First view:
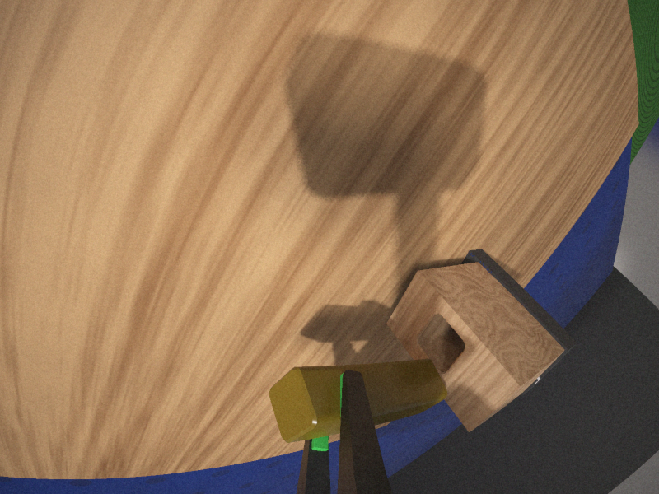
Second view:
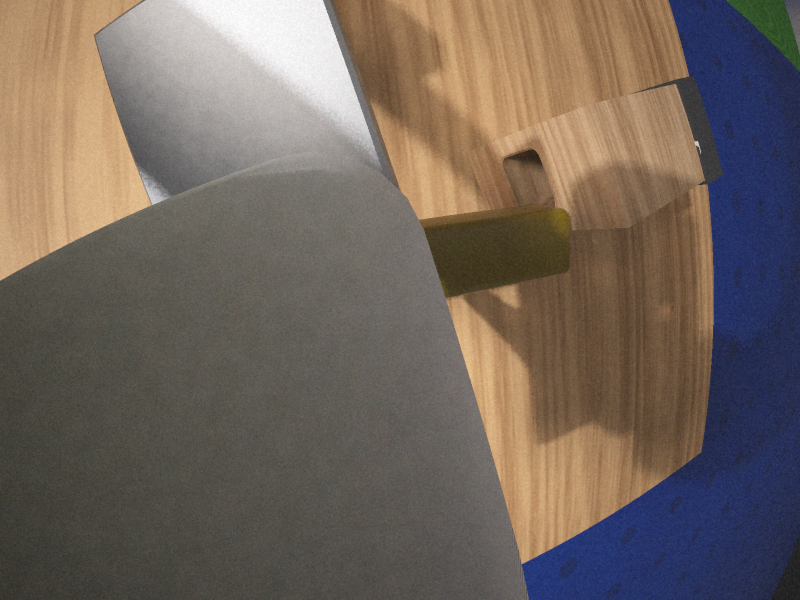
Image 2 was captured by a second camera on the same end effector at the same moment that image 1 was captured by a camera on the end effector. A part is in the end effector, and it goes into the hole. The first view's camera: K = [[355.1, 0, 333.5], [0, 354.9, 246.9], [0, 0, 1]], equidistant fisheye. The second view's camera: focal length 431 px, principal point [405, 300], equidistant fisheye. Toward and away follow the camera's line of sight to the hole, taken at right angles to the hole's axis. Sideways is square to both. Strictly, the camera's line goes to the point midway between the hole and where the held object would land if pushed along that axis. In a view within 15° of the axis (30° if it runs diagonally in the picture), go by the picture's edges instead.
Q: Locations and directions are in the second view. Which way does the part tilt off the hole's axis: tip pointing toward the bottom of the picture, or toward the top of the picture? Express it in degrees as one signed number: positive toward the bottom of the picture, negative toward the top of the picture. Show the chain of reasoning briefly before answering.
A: Tip at [551, 237]
30 mm back along its center line: [457, 253]
If it were straight, that would be at [467, 280]
The difference has a component of 29.4 px toward the top of the picture
At about 3.97 px/mm, that's 29.4 / 3.97 = 7.4 mm
Its rear end leans asin(7.4 / 30) = 14° that way, so its tip points toward the bottom of the picture
Final answer: 14

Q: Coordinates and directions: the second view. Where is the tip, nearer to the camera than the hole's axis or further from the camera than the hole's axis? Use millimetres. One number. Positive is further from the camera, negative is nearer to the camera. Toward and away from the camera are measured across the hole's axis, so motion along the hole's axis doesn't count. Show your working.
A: The second view: tip at [551, 237], hole at [526, 182]
The first view: tip at [424, 386], hole at [439, 344]
Let g be the gap along the axis, d the offset away from the second view's camera, and s the offset downward in the second view
s ≈ 17.3 mm
In the second view it looks -0.6 mm out along the axis: 0.78 g + 0.62 d - 0.05 s = -0.6
In the first view it looks 14.0 mm across the axis (down is positive): -0.8 d + 0.59 s = 14.0
Solving: g = 4.1 mm, d = -4.7 mm
Final answer: -4.7

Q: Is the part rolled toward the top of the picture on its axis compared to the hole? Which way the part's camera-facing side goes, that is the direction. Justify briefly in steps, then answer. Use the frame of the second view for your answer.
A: Across its tip, its midline runs from [550, 208] to [551, 265]
Matched to the hole, that would run from [547, 208] to [554, 265]
So it's rolled about 9° toward the bottom of the picture
Final answer: no
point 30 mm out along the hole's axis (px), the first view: [381, 364]
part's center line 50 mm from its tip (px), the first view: [326, 402]
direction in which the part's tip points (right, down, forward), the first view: [0.75, 0.18, 0.63]
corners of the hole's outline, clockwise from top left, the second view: [499, 159], [534, 148], [556, 208], [518, 213]
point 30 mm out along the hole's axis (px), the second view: [444, 217]
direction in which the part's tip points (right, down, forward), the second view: [0.94, -0.20, 0.28]
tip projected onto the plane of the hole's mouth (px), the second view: [560, 232]
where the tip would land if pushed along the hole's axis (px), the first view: [430, 383]

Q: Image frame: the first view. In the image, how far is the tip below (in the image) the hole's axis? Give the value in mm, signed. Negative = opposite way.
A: 13.2

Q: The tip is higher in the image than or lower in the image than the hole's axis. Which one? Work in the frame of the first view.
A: lower
